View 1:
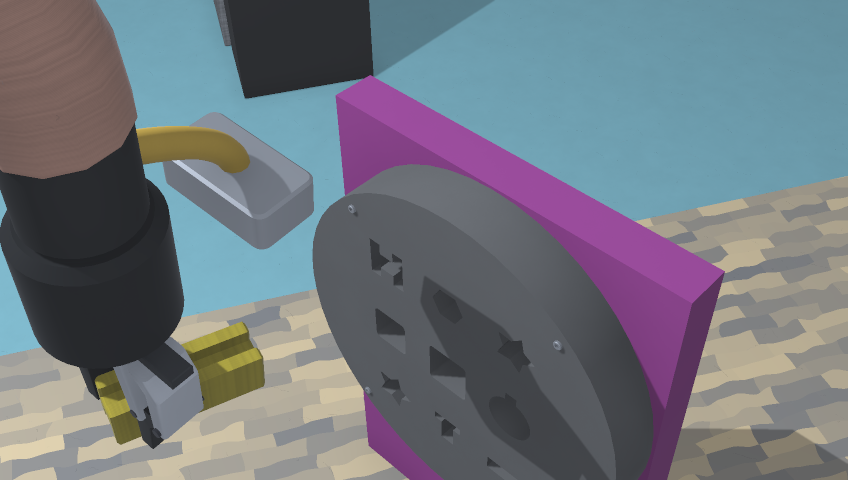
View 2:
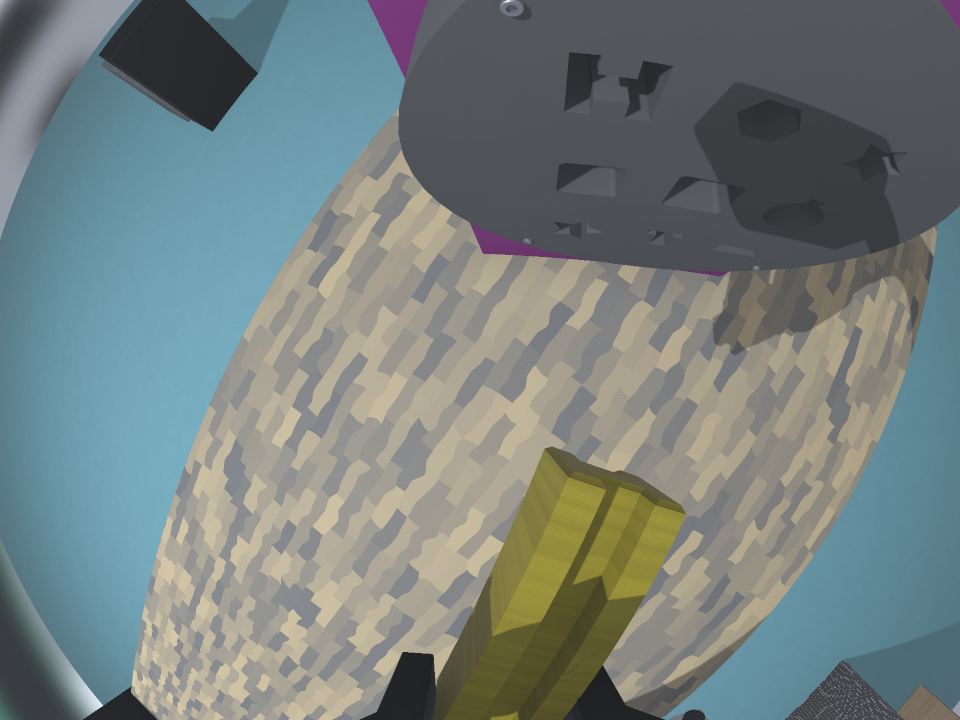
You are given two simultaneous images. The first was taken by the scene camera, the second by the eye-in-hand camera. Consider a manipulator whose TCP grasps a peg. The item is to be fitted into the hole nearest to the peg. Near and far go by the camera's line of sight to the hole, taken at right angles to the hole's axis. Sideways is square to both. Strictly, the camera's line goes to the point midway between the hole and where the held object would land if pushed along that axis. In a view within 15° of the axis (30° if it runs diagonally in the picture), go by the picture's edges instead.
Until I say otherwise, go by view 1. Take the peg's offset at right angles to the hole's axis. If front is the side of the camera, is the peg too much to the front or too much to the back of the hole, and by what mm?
Too much to the front, 5 mm.
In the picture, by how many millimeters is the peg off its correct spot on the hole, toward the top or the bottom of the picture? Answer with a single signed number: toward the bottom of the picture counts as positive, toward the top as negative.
-3 mm
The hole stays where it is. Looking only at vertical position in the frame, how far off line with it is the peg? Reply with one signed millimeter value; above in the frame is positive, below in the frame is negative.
+3 mm
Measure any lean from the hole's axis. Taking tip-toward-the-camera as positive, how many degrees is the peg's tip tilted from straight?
7.9 degrees
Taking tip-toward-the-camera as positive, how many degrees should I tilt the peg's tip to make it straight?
-7.9 degrees
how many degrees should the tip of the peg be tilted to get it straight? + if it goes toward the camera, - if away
-7.9°
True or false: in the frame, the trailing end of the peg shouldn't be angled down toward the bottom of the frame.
False
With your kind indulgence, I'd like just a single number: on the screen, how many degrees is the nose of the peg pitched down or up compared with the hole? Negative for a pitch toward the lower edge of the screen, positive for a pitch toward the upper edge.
-14.4°
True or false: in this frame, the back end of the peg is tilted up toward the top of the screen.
True
